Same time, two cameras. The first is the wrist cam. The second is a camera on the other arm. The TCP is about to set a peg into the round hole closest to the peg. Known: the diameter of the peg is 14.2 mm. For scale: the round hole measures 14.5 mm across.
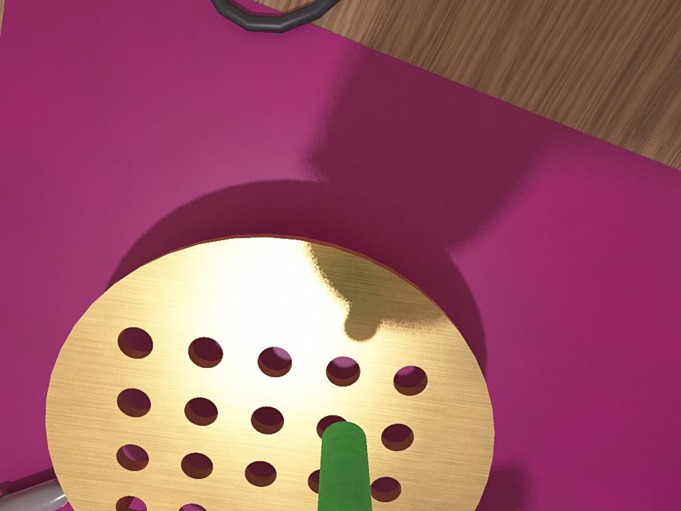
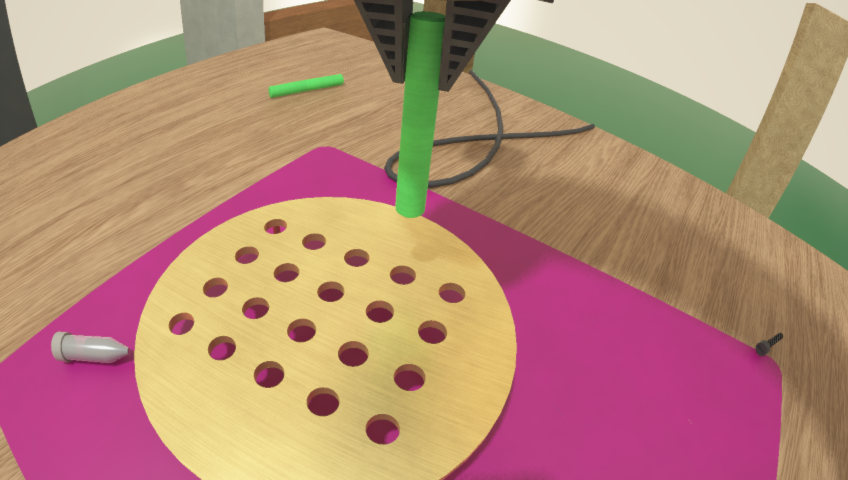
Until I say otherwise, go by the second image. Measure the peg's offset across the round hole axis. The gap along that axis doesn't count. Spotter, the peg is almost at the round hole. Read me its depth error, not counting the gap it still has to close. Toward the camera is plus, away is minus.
-2 mm
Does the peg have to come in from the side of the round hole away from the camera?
Yes
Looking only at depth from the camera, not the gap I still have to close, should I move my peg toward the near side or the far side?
Toward the near side.
